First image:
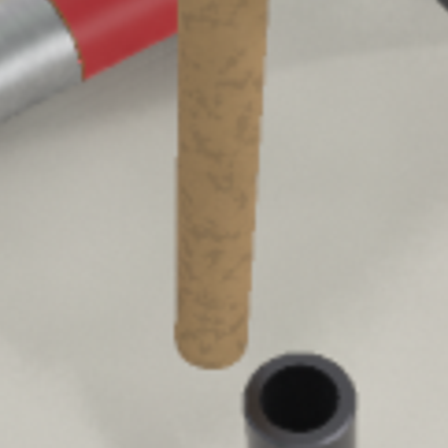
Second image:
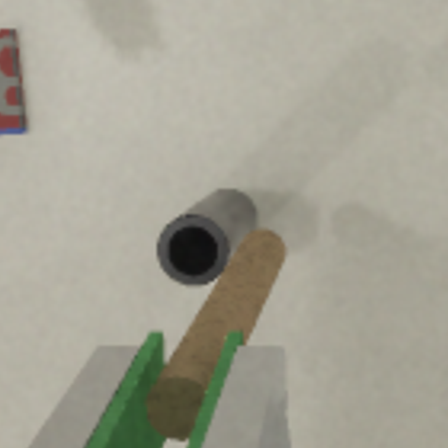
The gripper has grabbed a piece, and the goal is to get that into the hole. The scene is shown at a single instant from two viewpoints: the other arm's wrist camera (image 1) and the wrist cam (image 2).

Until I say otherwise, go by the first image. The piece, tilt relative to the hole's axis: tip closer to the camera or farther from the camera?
closer
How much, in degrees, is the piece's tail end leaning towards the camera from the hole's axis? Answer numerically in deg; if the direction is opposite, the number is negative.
-4
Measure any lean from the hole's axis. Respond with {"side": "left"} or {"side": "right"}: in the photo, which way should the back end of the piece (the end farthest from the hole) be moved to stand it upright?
{"side": "left"}
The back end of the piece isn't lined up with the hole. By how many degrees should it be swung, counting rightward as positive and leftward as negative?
-5°
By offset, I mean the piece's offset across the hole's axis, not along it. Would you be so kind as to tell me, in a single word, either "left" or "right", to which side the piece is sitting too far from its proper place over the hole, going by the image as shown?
left
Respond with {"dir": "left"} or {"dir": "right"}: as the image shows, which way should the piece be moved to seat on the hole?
{"dir": "right"}
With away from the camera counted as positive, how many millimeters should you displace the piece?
-7.6 mm
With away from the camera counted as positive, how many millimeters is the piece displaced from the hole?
7.6 mm
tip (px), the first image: (211, 340)
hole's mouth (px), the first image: (299, 398)
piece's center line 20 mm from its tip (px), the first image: (215, 213)
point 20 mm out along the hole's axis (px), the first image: (294, 285)
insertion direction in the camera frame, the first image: [-0.04, 0.49, 0.87]
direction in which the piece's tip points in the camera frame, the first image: [-0.12, 0.54, 0.83]
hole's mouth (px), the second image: (192, 251)
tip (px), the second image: (262, 251)
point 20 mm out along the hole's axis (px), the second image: (169, 272)
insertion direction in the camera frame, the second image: [0.00, -0.14, 0.99]
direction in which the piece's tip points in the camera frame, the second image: [0.03, -0.25, 0.97]
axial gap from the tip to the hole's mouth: 0.6 mm
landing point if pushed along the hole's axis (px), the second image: (263, 250)
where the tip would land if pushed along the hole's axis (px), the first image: (211, 343)
